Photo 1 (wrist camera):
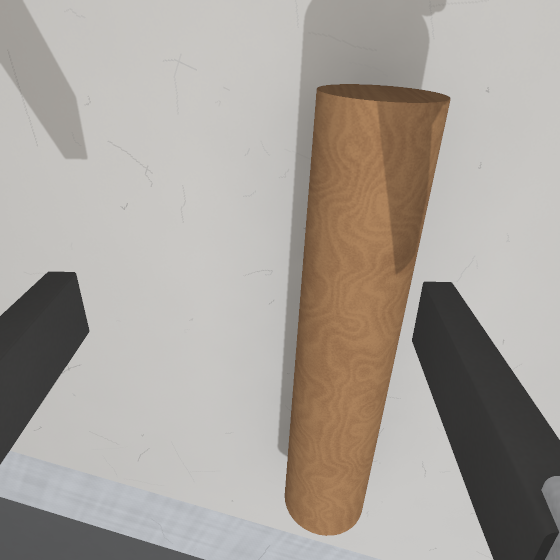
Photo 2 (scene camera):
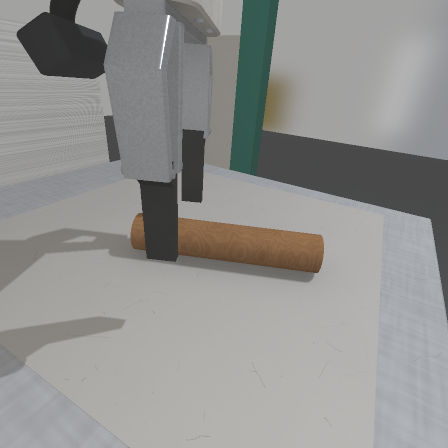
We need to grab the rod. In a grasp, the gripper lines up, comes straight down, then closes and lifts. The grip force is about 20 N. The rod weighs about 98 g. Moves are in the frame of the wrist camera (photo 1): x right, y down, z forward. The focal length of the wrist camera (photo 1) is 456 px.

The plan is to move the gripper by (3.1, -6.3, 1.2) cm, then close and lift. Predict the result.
It's held firmly, and lifts cleanly.

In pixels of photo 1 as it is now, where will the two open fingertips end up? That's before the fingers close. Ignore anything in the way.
(210, 82) and (513, 88)

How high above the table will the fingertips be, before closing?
0.7 cm
